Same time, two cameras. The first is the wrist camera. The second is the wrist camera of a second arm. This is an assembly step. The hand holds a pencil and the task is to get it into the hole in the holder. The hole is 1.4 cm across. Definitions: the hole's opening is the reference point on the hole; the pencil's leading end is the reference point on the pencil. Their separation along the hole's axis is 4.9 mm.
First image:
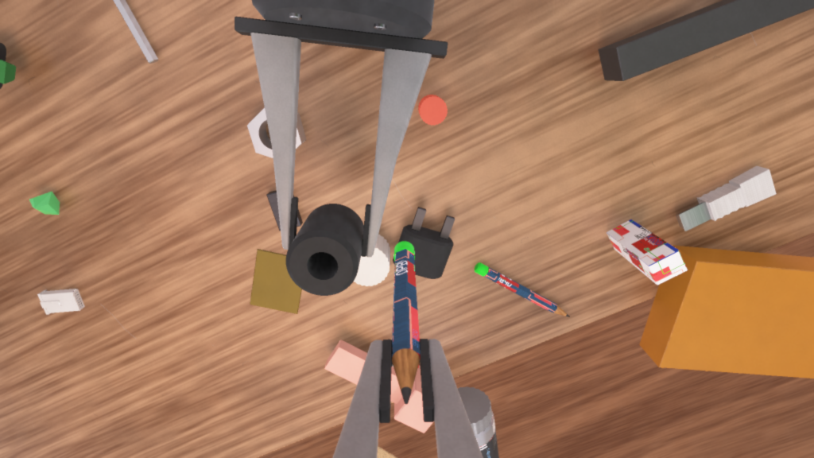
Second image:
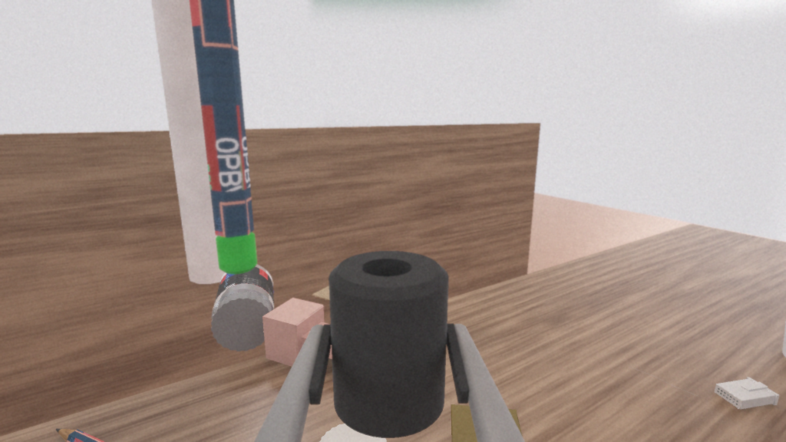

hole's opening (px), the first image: (322, 266)
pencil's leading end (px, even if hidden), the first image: (404, 249)
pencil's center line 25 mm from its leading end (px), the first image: (404, 275)
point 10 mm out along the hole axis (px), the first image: (318, 276)
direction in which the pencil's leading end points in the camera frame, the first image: [-0.01, -0.35, 0.94]
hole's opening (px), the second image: (386, 267)
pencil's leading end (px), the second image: (238, 269)
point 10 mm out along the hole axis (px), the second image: (386, 232)
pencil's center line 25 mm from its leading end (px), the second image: (228, 164)
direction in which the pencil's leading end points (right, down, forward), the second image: [0.00, 0.97, 0.25]
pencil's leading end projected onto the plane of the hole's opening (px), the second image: (240, 288)
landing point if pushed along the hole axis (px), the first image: (404, 245)
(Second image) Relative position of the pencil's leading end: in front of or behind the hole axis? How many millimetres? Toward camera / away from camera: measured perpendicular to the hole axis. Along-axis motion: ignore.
in front, 7.5 mm
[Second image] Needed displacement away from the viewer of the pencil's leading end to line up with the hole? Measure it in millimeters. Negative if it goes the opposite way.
7.5
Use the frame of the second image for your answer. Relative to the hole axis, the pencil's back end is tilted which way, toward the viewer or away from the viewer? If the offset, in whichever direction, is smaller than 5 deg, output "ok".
ok
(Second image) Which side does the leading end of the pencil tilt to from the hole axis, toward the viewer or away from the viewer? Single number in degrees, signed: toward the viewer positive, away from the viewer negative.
0
